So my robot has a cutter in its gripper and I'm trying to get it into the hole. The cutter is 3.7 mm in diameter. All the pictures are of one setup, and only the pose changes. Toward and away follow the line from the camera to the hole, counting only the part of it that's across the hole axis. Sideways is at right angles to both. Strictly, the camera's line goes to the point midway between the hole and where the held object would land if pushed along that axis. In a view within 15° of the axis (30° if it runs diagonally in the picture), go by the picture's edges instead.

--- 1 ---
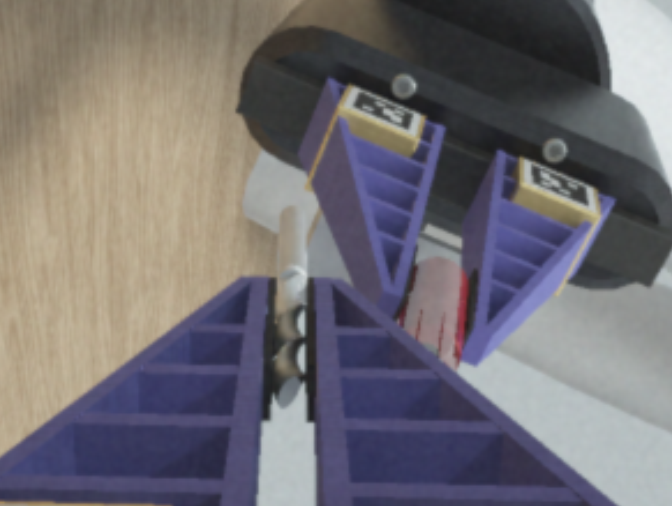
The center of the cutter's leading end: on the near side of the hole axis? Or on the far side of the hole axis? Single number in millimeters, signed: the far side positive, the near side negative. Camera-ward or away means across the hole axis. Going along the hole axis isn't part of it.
-15.6

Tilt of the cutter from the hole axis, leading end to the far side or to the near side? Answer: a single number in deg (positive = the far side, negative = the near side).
5

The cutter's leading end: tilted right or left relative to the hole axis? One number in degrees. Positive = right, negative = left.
-9
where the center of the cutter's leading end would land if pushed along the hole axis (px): [296, 211]

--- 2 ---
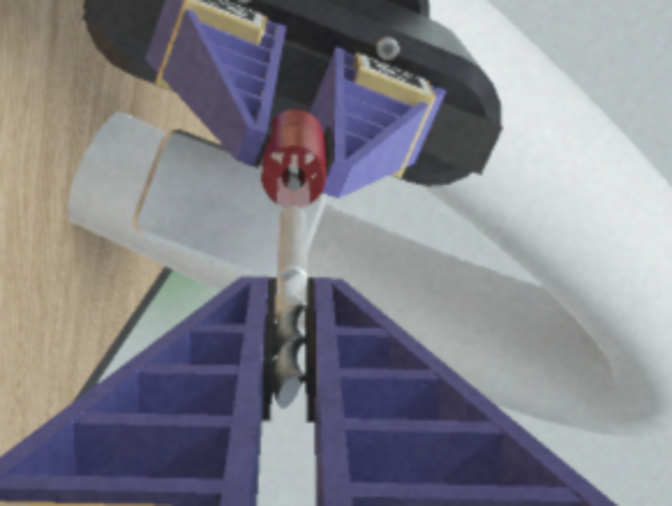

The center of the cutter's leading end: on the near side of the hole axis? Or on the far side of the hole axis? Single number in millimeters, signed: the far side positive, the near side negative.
0.0

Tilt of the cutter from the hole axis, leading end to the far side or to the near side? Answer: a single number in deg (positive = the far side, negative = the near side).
0

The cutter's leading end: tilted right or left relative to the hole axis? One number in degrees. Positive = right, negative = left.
0
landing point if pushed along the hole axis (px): [293, 178]

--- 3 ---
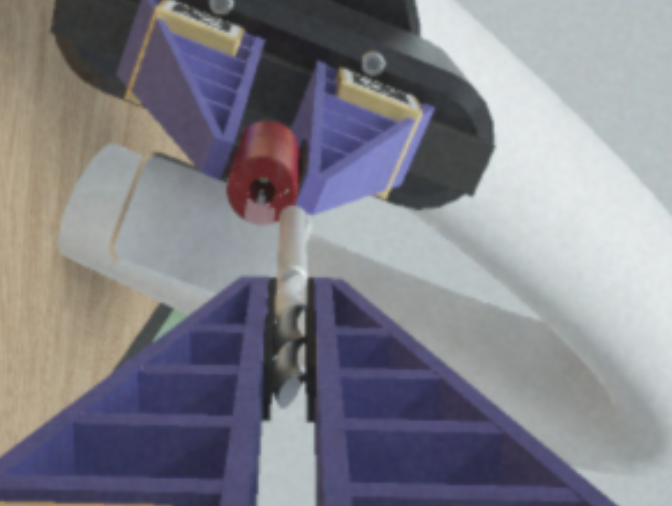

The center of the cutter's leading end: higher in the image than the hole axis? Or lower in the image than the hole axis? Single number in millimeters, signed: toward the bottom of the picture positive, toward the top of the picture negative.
2.5

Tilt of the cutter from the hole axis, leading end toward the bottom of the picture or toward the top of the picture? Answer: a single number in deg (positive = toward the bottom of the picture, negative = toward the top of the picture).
-2

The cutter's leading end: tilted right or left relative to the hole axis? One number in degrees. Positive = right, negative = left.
0
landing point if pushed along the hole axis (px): [293, 209]

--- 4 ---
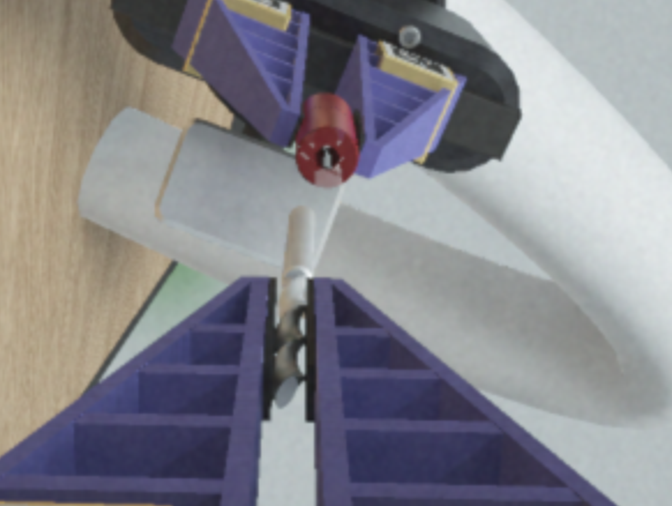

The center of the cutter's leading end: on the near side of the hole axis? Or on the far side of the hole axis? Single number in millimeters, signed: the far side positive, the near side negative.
1.5

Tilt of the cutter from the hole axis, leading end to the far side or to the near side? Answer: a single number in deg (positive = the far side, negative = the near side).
0

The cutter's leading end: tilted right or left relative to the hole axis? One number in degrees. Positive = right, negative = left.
2
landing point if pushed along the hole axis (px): [302, 168]

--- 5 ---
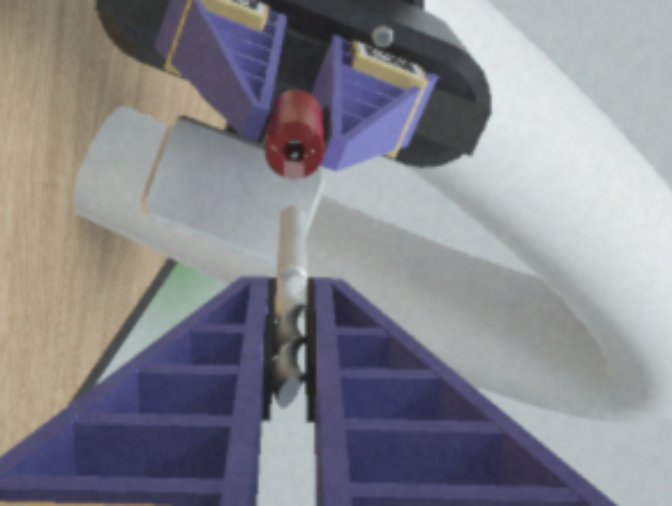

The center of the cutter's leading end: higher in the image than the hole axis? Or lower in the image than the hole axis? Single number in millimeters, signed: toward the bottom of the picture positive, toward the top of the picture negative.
0.0

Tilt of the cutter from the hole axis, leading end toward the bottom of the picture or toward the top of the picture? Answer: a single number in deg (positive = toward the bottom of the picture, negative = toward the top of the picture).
0

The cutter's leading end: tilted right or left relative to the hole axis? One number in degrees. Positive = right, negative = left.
0
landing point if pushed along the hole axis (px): [294, 151]

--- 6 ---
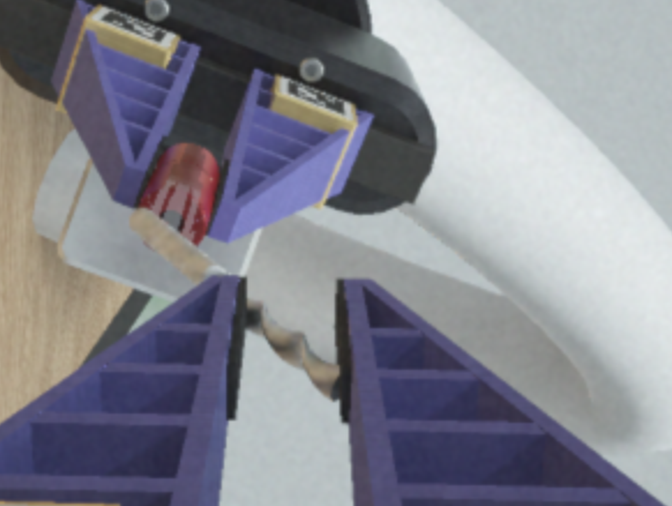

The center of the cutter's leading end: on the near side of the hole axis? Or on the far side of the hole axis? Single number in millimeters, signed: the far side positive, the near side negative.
-0.5

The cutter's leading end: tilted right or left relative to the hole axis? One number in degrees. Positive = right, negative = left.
-26
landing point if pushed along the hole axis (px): [145, 209]

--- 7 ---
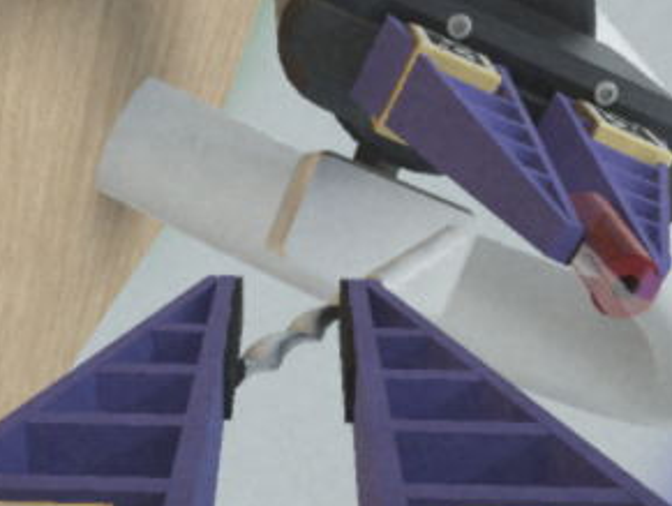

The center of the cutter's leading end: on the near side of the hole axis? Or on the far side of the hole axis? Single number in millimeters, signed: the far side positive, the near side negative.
-19.7

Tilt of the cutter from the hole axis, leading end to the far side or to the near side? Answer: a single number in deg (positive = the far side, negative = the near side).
22

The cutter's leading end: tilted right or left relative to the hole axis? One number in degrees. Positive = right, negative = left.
24
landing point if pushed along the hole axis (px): [452, 235]

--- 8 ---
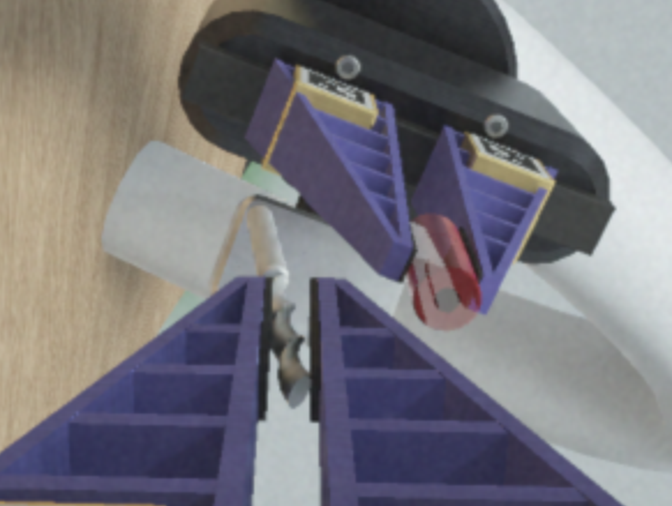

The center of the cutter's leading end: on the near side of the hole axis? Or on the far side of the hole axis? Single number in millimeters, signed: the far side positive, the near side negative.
-17.1

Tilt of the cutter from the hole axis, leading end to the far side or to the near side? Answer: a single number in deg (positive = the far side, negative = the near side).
-1

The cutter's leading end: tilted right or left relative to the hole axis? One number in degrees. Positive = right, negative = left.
-6
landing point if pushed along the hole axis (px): [259, 210]
